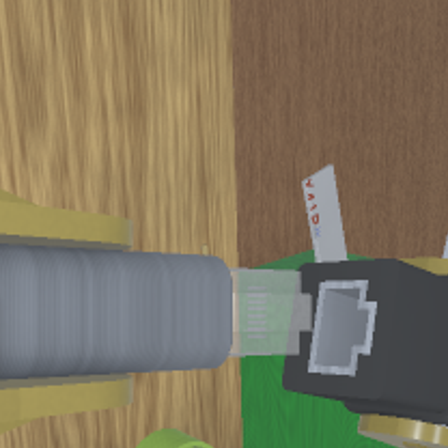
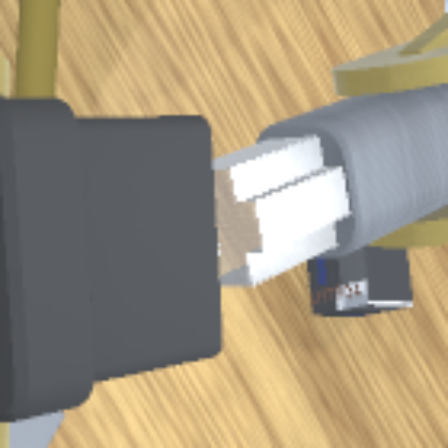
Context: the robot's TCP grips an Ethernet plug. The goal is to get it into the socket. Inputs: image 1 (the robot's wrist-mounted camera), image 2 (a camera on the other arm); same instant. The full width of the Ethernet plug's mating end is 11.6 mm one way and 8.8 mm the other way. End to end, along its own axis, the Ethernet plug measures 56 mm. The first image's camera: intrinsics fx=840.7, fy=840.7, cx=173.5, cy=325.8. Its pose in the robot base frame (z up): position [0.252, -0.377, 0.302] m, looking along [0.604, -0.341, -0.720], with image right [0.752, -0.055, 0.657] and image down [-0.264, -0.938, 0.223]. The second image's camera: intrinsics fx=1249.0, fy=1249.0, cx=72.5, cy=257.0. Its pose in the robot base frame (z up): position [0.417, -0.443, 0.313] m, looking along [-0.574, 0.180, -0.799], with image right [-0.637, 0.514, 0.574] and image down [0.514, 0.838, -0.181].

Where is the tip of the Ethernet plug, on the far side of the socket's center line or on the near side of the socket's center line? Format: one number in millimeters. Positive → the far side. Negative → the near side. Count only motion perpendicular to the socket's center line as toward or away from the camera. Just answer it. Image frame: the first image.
0.1
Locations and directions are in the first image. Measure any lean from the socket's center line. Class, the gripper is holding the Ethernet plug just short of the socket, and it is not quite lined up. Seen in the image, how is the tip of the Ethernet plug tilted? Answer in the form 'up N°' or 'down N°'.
up 11.0°
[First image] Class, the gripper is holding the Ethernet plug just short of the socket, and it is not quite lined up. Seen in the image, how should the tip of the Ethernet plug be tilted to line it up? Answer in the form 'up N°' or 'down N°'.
down 11.0°
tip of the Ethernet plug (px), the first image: (284, 312)
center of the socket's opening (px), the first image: (337, 327)
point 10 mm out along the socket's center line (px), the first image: (292, 314)
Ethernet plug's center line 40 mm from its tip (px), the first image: (36, 311)
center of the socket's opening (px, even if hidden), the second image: (131, 238)
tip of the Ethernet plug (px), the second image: (213, 229)
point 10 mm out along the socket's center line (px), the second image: (203, 230)
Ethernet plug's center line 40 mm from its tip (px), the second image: (425, 139)
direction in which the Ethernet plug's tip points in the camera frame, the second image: [-0.70, 0.28, -0.66]
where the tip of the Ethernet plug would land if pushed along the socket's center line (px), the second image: (130, 238)
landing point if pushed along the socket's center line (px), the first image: (336, 327)
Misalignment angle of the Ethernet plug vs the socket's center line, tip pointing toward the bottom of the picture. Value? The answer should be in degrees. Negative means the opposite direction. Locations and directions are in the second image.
11.2
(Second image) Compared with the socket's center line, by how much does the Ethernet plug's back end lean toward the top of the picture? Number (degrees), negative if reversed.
11.2
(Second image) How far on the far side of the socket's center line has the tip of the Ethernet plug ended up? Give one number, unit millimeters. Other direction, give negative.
0.1
